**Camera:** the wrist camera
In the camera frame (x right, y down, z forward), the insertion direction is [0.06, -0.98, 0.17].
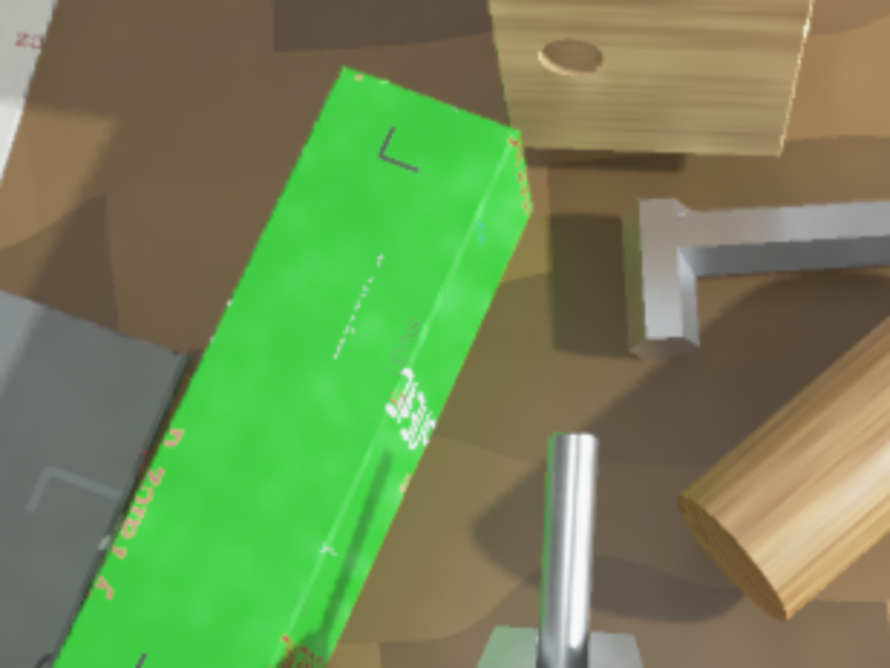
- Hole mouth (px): (572, 58)
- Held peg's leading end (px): (573, 437)
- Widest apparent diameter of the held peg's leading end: 50 px
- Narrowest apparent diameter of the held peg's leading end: 10 px
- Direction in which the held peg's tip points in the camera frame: [0.05, -1.00, 0.08]
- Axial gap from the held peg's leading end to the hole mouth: 49 mm
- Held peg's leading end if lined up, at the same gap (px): (547, 433)
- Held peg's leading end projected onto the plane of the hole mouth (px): (596, 63)

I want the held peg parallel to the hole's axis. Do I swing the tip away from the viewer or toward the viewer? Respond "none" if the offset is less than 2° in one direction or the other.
Away

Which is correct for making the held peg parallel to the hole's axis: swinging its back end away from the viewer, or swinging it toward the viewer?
Toward

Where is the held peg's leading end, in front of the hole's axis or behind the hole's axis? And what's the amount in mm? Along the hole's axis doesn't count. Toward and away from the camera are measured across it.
Behind, 1 mm

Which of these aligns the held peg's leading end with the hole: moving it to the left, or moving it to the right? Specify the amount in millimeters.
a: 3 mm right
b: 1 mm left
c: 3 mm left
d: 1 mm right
c

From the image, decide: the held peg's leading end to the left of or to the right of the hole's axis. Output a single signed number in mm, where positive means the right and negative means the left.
3
